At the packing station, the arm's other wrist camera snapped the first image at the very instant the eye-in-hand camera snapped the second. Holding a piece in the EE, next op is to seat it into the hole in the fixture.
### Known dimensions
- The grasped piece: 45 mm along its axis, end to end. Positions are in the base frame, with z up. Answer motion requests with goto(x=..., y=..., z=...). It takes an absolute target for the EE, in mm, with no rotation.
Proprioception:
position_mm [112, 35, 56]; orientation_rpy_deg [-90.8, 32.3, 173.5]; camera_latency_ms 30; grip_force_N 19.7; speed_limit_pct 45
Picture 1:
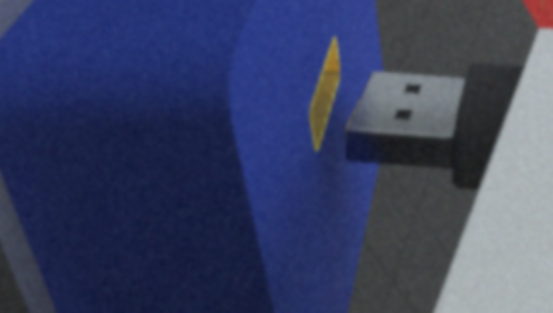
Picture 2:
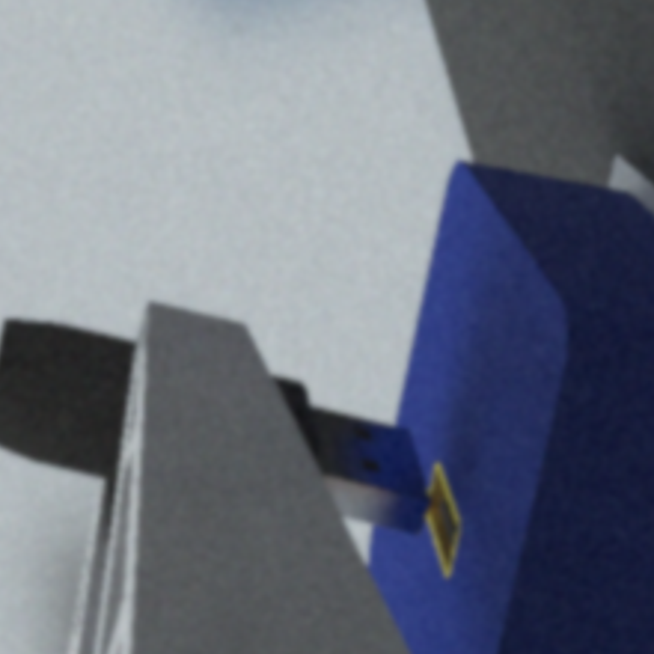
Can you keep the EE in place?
goto(x=112, y=35, z=56)
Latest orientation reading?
[-90.8, 32.3, 173.5]
